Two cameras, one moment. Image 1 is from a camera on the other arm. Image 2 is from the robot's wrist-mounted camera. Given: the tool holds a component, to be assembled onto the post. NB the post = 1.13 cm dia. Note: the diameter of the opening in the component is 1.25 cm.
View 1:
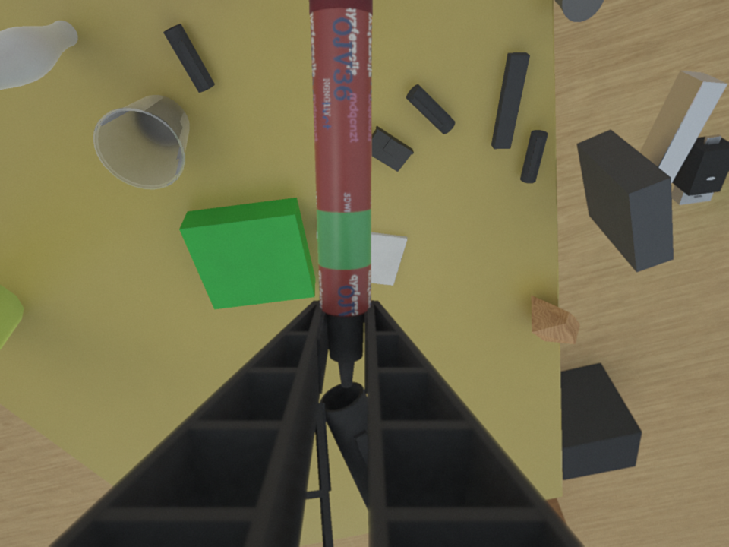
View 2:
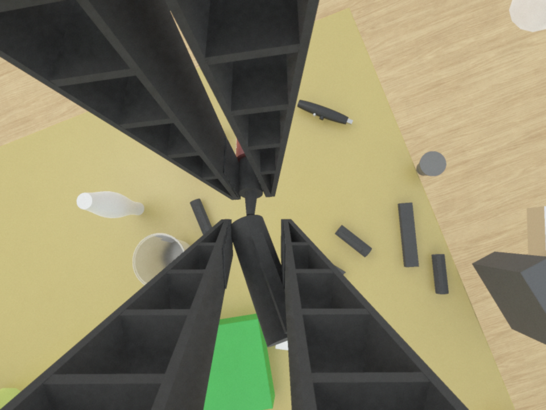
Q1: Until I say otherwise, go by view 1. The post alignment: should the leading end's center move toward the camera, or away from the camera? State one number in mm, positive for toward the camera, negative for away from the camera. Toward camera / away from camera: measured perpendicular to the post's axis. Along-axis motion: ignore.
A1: -0.3
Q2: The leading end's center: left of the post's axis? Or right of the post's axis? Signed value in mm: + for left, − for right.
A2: 1.8
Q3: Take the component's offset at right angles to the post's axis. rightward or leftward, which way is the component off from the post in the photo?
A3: leftward
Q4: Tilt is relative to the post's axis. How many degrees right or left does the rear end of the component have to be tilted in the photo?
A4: 20° left.
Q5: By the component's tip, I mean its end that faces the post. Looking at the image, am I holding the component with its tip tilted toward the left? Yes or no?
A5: Yes
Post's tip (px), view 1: (346, 384)
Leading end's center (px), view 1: (341, 396)
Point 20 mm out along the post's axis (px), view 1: (347, 439)
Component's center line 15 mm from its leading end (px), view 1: (357, 433)
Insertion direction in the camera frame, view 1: [0.00, -0.95, -0.30]
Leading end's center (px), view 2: (245, 223)
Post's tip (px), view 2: (250, 215)
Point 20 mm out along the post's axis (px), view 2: (249, 262)
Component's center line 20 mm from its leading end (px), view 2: (262, 268)
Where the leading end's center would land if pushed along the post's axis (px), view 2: (246, 215)
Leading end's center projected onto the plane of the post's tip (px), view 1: (340, 385)
